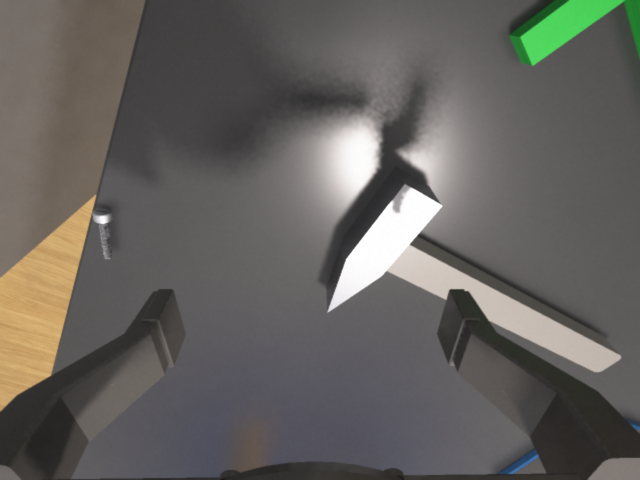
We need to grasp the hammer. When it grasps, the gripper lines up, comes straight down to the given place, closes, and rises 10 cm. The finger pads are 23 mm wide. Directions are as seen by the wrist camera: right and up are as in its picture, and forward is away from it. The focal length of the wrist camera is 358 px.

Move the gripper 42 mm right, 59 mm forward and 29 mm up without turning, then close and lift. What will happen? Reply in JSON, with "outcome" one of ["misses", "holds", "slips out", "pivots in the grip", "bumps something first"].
{"outcome": "holds"}

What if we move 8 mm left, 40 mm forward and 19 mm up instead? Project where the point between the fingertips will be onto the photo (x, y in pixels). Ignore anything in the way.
(297, 260)

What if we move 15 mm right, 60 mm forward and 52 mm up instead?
(341, 198)
